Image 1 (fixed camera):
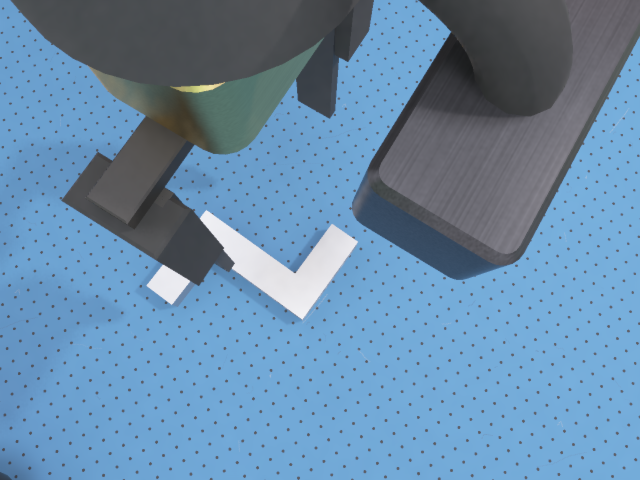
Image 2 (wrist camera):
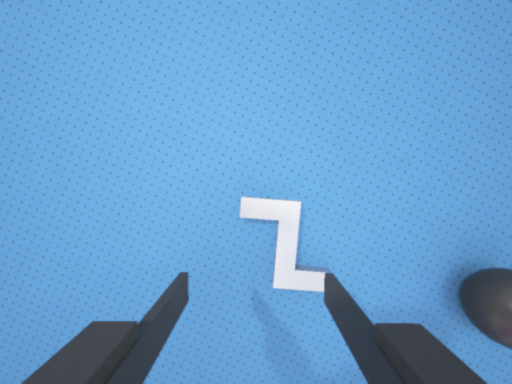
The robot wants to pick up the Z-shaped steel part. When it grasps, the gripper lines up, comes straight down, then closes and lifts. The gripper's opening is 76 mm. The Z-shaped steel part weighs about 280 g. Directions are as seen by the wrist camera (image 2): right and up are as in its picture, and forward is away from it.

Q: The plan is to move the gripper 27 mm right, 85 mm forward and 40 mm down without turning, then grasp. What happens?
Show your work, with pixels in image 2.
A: Open fingertips: (244, 288) and (324, 289)
Their height above the table: 6 mm
Way in: a finger hits the Z-shaped steel part at (326, 291).
Answer: A finger hits the Z-shaped steel part on the way in.

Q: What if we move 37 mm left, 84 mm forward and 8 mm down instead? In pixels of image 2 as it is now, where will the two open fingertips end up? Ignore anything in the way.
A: (177, 256) and (257, 256)

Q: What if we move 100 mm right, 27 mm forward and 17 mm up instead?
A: (346, 245) and (457, 245)

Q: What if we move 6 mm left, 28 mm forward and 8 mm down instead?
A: (192, 280) and (302, 281)

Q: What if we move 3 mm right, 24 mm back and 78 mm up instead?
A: (180, 136) and (348, 137)

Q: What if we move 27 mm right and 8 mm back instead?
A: (235, 292) and (380, 293)

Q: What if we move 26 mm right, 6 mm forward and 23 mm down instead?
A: (235, 321) and (364, 322)

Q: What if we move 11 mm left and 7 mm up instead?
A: (169, 274) and (304, 275)

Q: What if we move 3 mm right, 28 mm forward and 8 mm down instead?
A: (205, 280) and (315, 280)
